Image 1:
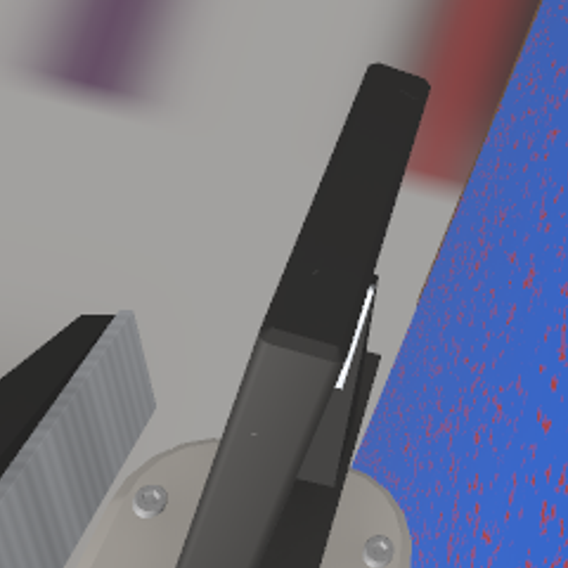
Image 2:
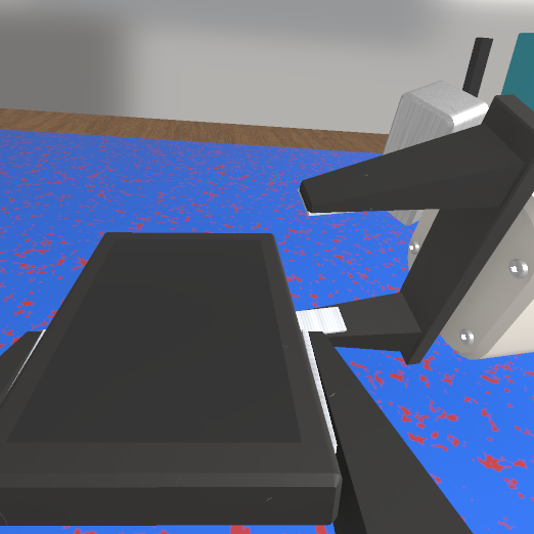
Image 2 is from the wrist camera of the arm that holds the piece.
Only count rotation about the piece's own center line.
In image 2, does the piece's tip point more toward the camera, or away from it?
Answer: away
